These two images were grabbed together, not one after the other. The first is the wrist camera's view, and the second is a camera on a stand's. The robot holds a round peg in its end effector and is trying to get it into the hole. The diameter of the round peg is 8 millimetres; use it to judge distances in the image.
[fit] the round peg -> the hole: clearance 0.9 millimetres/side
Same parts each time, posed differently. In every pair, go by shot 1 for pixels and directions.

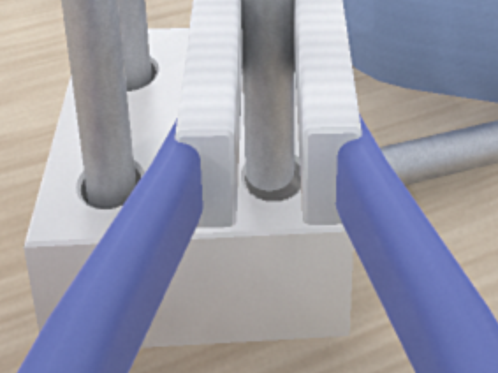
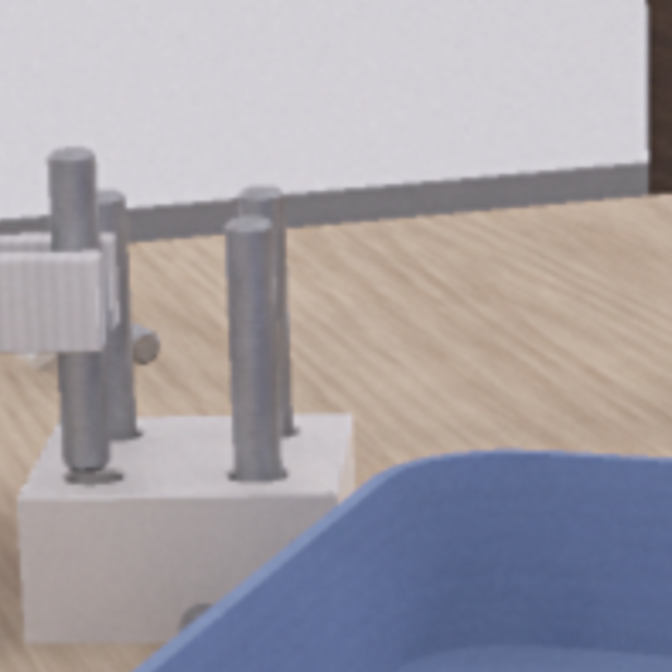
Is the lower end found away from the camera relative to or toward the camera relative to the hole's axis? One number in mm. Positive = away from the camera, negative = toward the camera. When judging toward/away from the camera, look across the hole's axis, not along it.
-1.4

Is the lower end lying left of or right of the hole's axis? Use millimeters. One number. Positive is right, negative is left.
-0.7

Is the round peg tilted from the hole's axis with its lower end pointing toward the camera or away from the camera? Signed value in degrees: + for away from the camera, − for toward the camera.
0

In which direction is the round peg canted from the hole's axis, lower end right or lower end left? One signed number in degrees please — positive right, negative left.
0
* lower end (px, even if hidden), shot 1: x=269, y=175
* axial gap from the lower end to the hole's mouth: 1.2 mm

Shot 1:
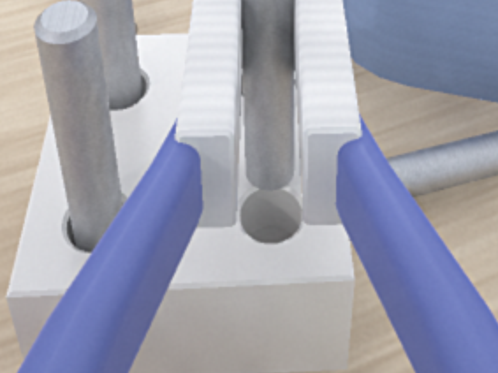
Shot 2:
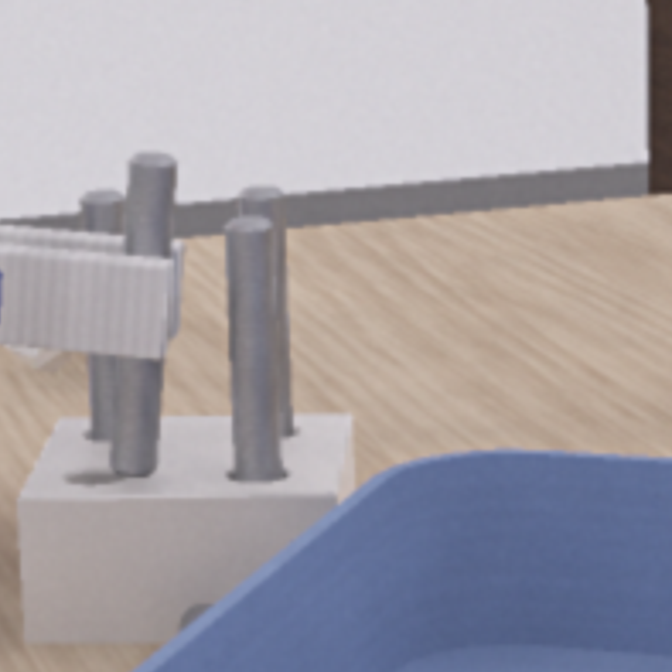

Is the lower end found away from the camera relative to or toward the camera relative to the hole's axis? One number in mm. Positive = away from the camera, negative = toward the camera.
6.3

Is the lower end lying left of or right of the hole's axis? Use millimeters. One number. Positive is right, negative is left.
-0.2

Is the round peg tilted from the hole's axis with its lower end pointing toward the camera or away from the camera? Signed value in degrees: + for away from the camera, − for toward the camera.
-6

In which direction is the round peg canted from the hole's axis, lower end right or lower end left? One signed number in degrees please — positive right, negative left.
0
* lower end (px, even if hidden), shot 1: x=269, y=175
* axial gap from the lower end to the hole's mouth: 0.5 mm

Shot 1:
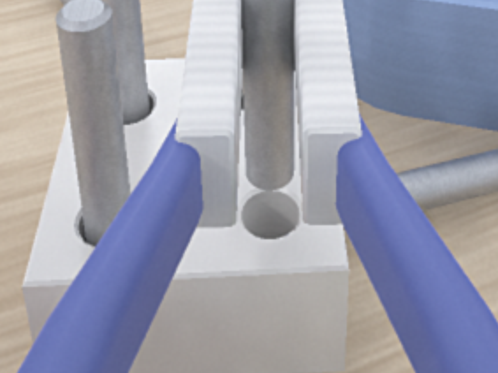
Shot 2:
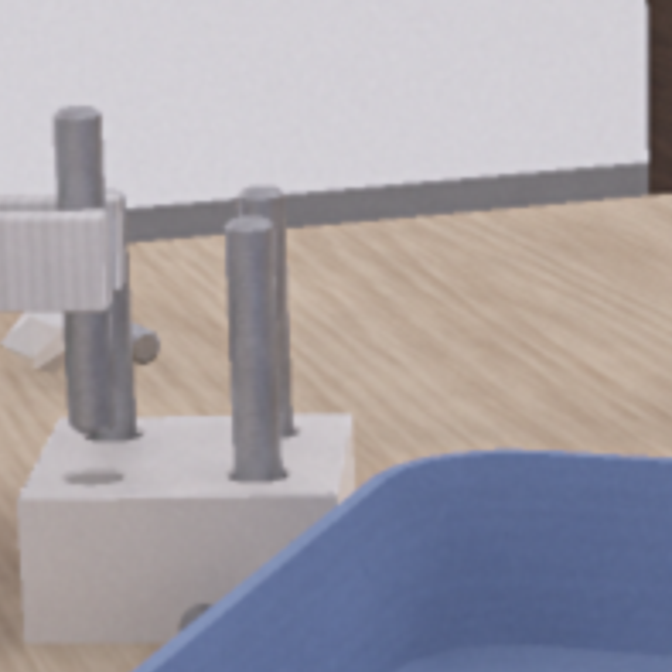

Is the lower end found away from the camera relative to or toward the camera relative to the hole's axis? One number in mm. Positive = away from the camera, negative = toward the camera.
0.0

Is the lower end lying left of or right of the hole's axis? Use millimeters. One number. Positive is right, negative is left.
0.0

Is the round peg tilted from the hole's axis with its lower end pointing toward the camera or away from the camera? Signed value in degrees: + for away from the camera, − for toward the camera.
0

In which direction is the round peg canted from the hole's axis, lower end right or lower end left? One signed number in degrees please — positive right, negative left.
0
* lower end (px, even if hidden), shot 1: x=269, y=175
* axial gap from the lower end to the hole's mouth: 8.0 mm

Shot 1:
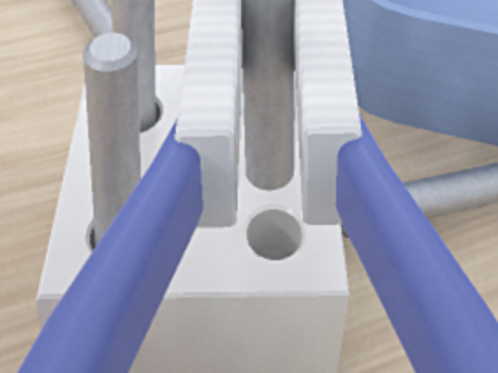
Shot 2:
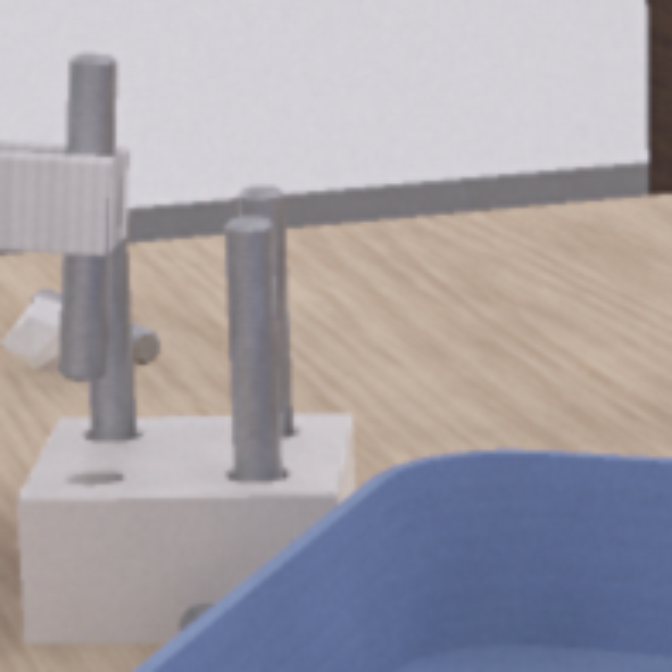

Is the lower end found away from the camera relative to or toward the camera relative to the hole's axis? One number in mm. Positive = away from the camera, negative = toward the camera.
-1.7

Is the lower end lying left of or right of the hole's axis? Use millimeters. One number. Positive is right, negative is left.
-1.6

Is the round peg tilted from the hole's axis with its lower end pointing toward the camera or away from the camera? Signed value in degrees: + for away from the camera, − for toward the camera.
-4

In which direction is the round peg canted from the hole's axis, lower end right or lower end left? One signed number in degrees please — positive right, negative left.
4
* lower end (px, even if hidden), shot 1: x=269, y=175
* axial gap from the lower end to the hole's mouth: 16.1 mm

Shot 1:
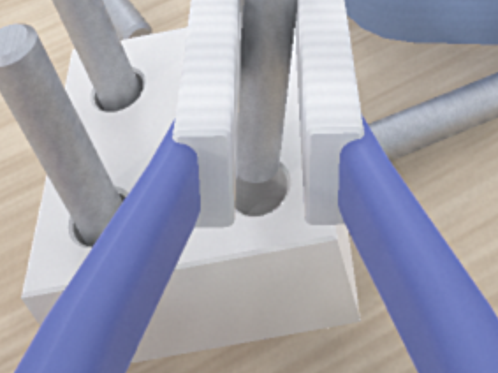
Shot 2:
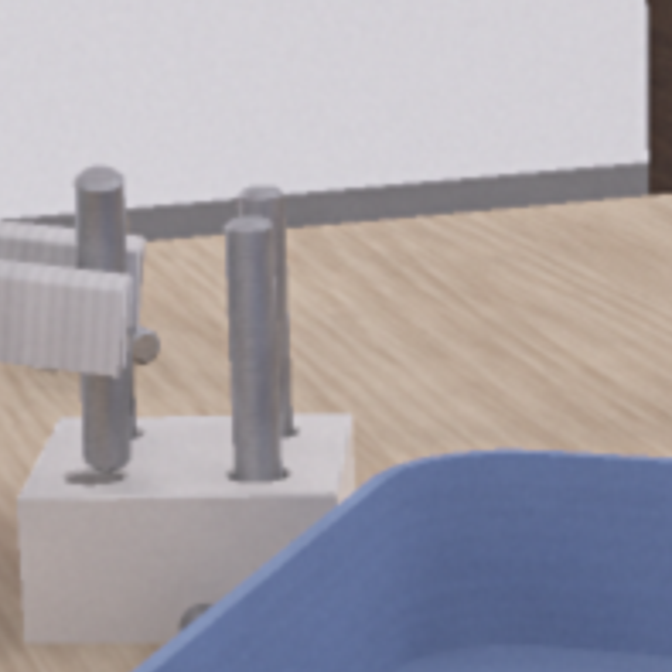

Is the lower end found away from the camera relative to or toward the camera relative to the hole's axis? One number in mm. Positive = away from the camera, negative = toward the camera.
2.0

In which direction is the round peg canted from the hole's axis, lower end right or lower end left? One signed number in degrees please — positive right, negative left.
-17
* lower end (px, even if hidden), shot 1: x=254, y=166
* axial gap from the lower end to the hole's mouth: 2.3 mm

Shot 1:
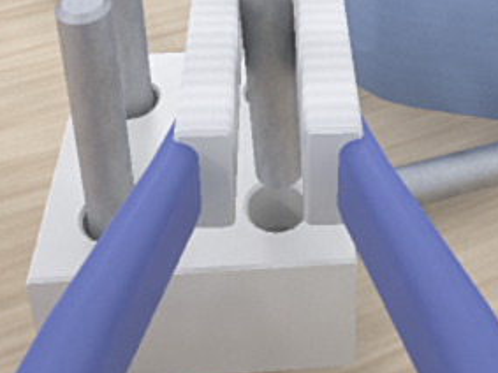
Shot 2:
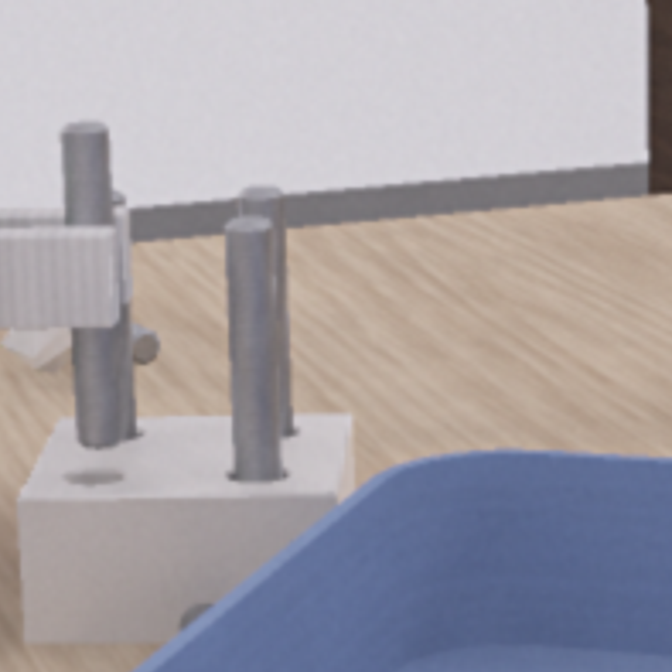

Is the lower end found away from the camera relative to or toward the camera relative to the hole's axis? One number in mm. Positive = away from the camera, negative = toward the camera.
1.4

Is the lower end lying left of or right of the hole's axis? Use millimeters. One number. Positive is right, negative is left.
0.7

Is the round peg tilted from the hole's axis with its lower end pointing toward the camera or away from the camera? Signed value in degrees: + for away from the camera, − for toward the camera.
1

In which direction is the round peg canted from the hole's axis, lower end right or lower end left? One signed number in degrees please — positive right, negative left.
2
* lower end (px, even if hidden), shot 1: x=279, y=173
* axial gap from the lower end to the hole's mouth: 5.4 mm
